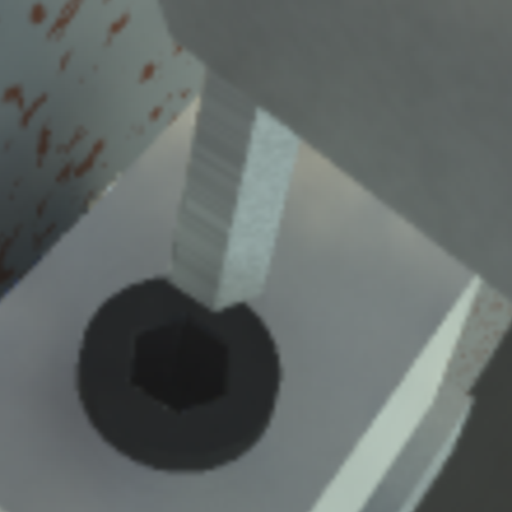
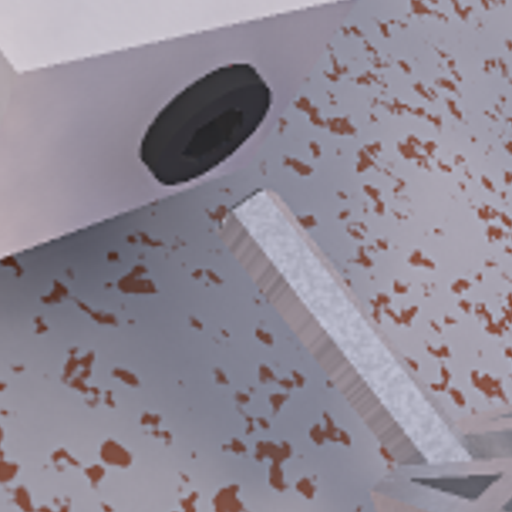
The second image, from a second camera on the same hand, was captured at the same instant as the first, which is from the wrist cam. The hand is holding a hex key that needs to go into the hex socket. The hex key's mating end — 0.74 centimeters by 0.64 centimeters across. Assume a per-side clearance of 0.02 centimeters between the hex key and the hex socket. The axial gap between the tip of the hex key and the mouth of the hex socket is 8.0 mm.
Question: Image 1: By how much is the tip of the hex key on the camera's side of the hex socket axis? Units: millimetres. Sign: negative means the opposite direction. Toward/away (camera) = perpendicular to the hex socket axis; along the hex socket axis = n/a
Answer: -3
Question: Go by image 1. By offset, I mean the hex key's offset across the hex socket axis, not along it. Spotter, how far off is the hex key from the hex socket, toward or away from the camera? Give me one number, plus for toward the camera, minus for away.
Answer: -3 mm
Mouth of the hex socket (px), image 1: (180, 361)
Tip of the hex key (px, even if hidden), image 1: (216, 269)
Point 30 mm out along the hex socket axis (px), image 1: (240, 84)
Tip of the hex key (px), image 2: (243, 209)
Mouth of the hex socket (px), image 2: (214, 136)
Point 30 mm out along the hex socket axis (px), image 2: (394, 374)
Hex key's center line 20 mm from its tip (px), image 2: (368, 368)
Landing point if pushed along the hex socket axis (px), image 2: (193, 143)
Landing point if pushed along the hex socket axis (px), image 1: (201, 335)
